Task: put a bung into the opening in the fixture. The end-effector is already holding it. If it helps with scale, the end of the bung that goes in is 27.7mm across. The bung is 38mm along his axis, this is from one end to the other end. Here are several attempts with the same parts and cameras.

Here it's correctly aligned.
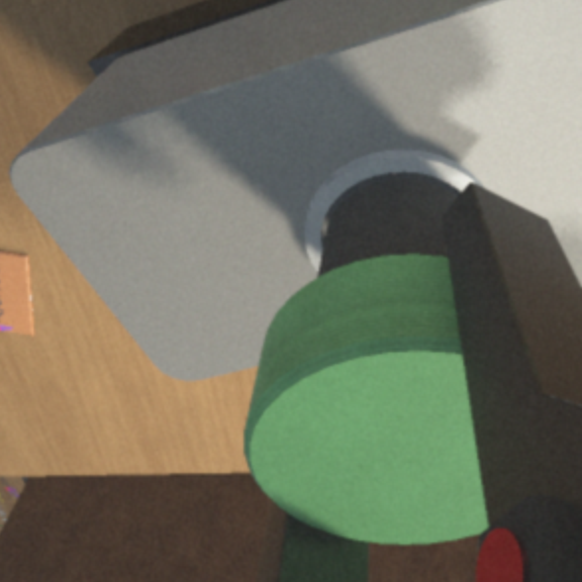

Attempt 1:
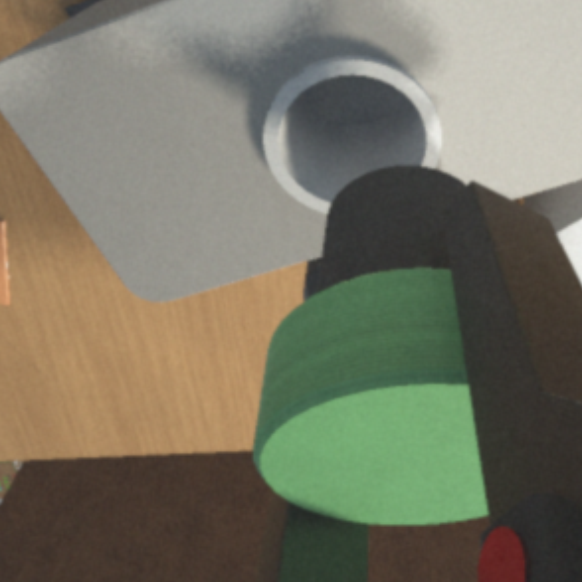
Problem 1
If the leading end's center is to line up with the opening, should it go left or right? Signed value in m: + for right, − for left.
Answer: -0.0086
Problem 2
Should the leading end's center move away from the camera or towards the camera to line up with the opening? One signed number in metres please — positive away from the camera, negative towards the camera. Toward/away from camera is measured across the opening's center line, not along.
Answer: -0.0067
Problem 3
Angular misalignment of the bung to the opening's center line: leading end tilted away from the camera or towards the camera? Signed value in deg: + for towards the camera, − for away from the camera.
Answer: 11
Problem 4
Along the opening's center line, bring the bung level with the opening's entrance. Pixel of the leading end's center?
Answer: (399, 172)

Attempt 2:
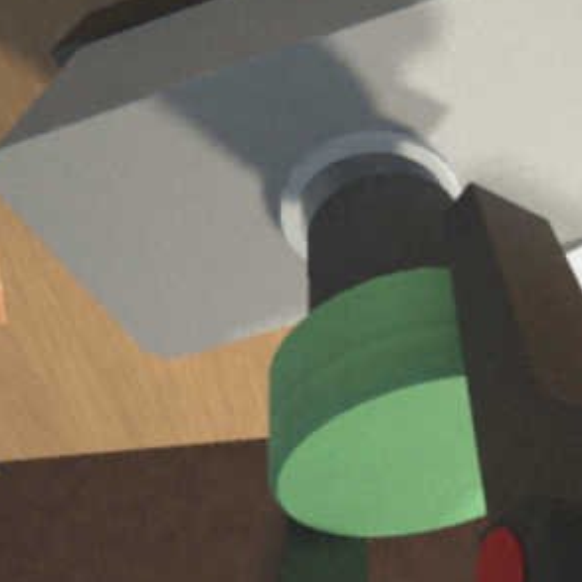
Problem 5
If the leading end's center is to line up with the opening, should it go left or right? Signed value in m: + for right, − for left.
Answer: -0.0017
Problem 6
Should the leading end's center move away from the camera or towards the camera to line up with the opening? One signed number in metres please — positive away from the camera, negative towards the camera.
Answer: 0.0027
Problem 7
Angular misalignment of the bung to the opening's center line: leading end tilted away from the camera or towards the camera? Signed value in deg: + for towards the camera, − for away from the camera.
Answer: 4
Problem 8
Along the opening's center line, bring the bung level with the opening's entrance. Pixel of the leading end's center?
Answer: (380, 202)

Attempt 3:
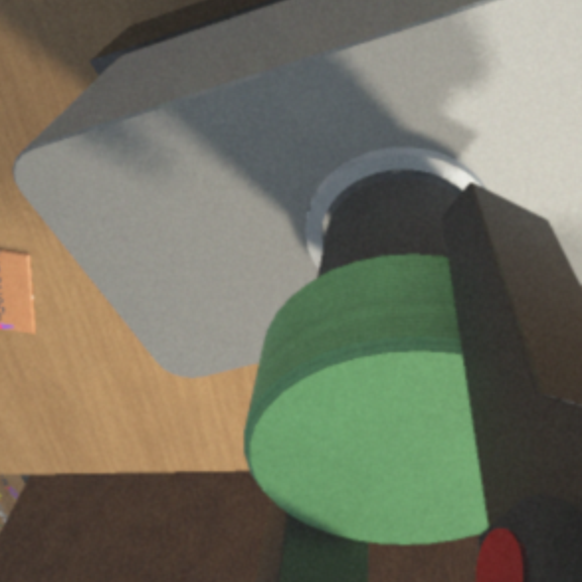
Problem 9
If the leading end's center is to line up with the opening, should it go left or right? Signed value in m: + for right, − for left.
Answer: 0.0001
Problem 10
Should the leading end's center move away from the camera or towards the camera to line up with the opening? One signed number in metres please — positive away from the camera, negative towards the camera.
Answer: 0.0001
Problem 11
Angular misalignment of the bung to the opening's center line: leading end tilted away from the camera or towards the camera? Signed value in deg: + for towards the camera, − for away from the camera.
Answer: 0
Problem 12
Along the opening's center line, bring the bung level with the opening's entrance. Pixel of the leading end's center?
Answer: (401, 235)

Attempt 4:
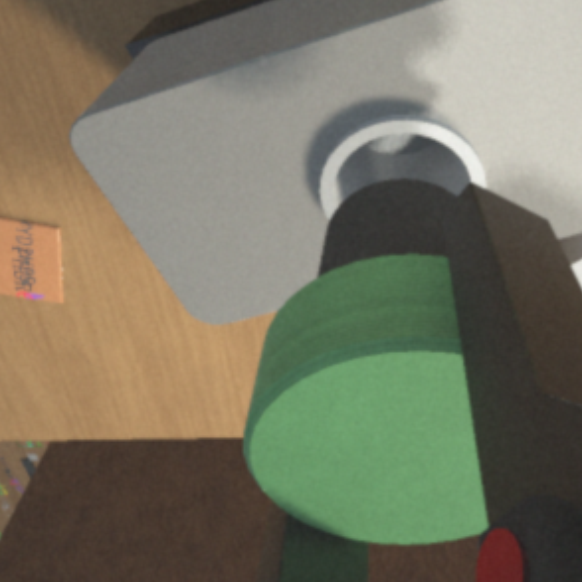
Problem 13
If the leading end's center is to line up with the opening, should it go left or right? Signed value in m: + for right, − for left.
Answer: 0.0007
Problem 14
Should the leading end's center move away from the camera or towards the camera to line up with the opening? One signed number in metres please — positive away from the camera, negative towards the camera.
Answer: 0.0029
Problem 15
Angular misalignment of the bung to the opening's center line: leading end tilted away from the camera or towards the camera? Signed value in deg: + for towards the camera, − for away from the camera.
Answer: 0
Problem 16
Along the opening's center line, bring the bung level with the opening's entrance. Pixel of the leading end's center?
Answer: (399, 181)

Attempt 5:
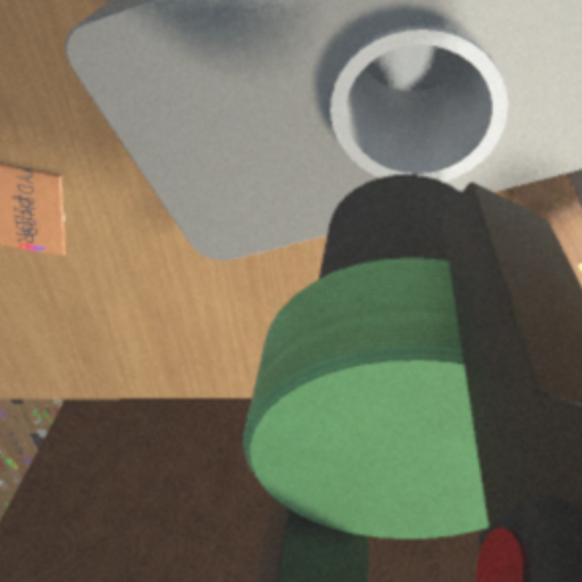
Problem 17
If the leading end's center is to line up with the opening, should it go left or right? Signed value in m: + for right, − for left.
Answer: 0.0038
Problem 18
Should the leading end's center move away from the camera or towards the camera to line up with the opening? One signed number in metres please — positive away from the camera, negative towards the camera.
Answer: -0.0125
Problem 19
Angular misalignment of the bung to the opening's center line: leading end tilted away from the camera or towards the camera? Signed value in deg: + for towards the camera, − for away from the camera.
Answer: 1
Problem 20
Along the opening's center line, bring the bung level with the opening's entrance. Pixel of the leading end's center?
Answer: (402, 168)

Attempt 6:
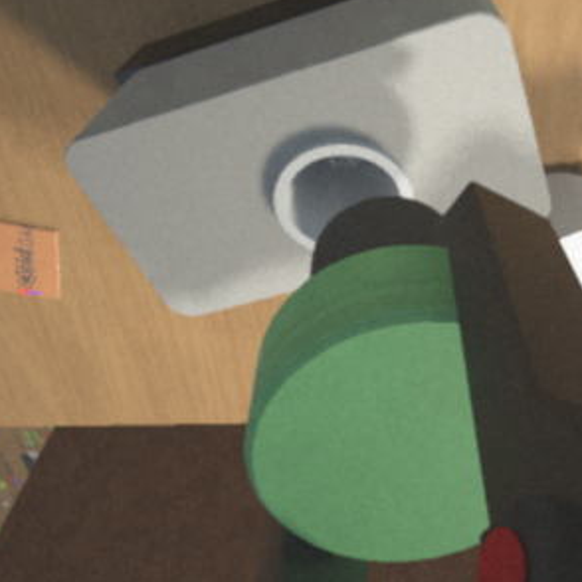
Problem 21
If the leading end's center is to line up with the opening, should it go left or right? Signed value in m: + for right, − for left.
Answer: -0.0093
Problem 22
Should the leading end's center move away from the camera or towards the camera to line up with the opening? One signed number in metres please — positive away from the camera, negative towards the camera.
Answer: 0.0145
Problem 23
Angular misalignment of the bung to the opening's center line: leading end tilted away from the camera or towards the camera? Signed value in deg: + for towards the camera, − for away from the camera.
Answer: -9
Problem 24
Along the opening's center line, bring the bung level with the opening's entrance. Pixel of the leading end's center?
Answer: (385, 154)

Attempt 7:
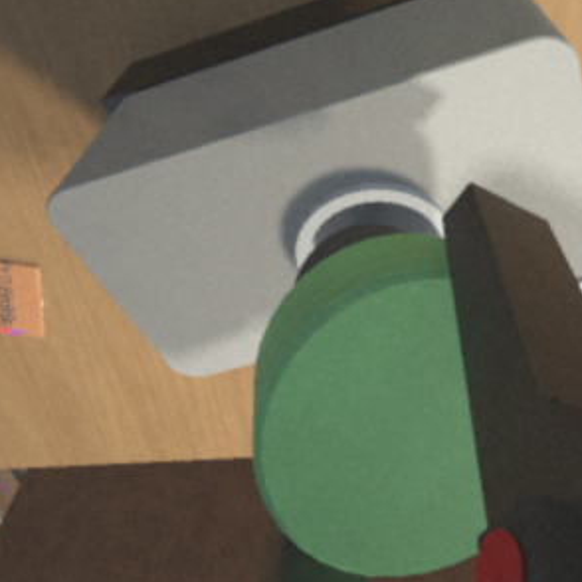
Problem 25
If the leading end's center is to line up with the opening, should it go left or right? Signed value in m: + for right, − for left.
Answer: 0.0022
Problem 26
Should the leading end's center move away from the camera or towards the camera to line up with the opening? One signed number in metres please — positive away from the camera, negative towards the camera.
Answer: 0.0056
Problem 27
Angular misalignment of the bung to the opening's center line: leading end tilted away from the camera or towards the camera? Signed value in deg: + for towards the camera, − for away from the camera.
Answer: -22
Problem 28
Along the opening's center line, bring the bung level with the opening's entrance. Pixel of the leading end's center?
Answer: (365, 234)
